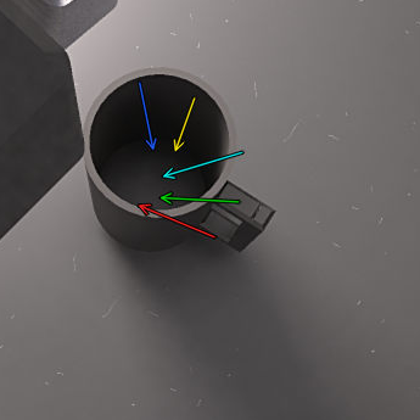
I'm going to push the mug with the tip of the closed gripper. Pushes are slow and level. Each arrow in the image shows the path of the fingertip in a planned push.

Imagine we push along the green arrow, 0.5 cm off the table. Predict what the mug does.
It slides along with almost no turn.
